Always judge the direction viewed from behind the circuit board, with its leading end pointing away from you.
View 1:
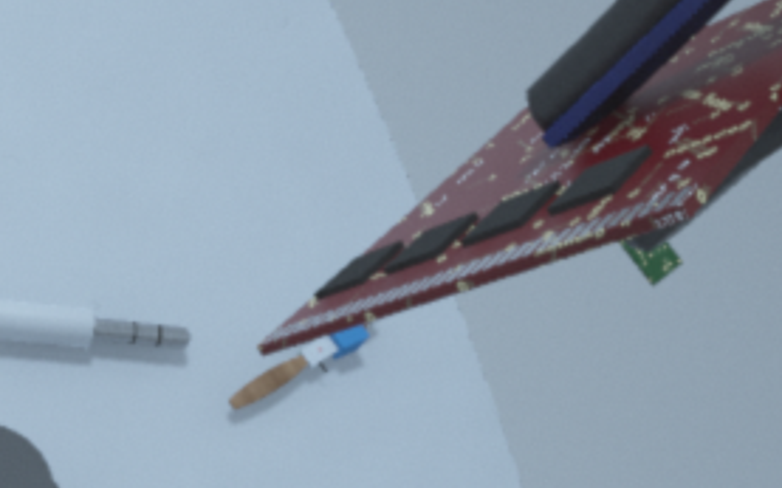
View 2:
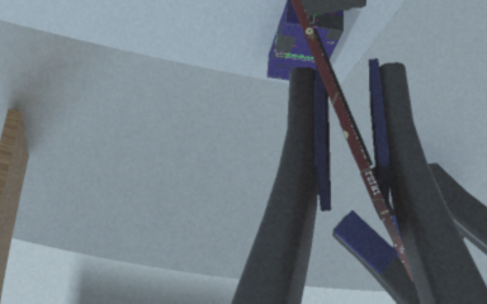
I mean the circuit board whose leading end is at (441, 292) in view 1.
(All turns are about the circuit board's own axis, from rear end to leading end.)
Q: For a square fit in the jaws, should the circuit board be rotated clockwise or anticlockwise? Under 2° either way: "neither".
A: clockwise
